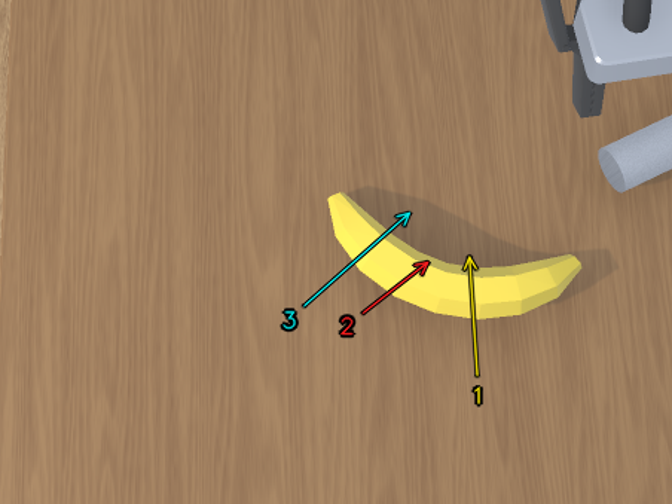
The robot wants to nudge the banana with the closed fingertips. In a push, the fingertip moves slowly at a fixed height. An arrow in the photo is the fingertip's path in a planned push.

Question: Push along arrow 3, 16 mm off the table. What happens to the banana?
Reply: It slides, and turns clockwise by about 35° (seen from above).
